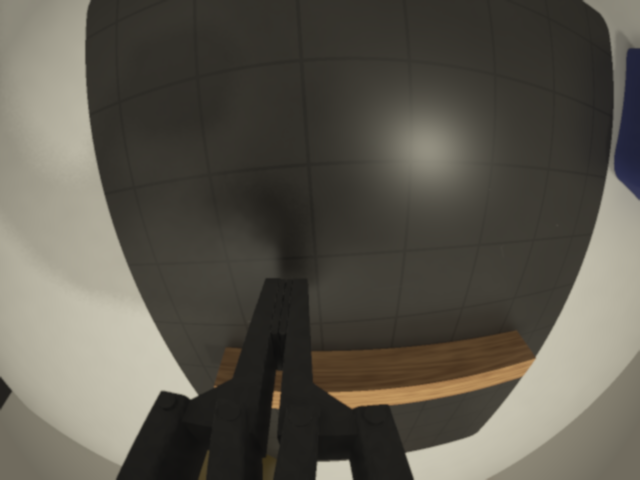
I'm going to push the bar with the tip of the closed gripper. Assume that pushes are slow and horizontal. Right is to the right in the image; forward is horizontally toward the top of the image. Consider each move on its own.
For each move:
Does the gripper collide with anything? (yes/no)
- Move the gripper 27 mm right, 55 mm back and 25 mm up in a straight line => no
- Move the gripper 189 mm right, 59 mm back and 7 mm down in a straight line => yes
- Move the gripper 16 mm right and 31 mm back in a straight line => no
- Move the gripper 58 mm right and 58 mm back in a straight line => yes
